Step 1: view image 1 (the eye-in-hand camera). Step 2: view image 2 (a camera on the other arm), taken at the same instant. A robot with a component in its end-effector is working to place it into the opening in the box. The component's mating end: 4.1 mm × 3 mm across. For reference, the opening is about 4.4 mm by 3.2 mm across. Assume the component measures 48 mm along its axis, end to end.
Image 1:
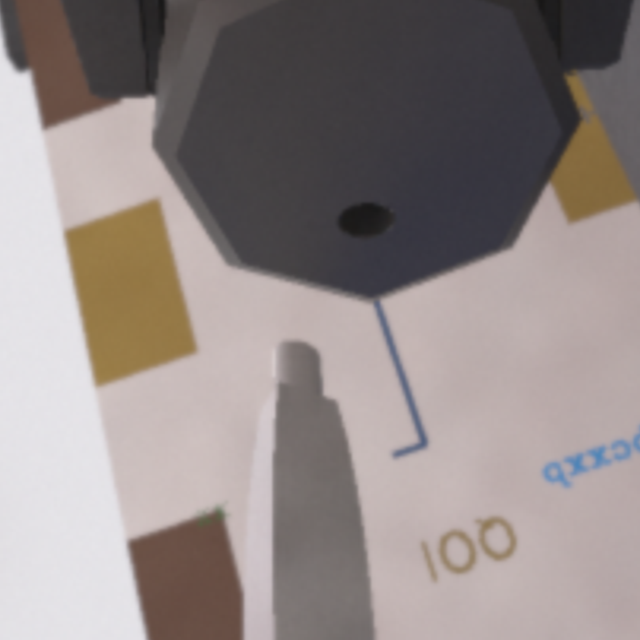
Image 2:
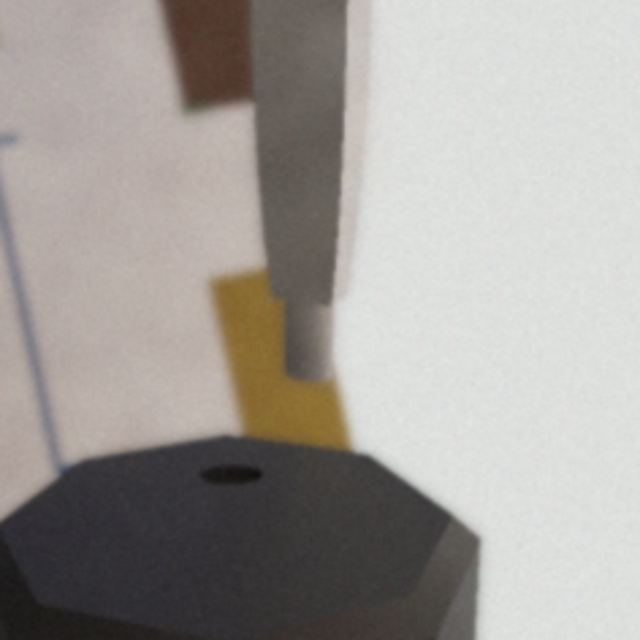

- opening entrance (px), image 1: (366, 220)
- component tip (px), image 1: (297, 354)
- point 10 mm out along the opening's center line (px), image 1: (376, 297)
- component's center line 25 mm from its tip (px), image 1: (307, 591)
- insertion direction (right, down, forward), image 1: [-0.04, -0.61, 0.79]
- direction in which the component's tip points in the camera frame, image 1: [-0.03, -0.61, 0.79]
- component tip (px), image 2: (309, 375)
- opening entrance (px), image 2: (230, 474)
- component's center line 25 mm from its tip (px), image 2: (311, 39)
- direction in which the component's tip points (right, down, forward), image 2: [0.01, 0.95, 0.33]
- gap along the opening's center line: 3.7 mm
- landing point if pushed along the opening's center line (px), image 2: (309, 420)
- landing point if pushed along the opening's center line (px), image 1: (295, 326)
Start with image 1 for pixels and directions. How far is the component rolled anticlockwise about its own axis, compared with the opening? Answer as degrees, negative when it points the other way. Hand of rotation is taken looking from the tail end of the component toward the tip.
-28
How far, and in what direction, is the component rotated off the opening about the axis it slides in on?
28 degrees clockwise
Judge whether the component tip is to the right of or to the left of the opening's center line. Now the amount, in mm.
left, 6.5 mm
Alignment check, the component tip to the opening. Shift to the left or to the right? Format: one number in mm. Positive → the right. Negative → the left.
6.5
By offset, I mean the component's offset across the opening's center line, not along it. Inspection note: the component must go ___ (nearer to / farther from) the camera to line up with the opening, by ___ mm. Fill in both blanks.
Nearer to, 10.0 mm
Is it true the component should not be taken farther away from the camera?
Yes
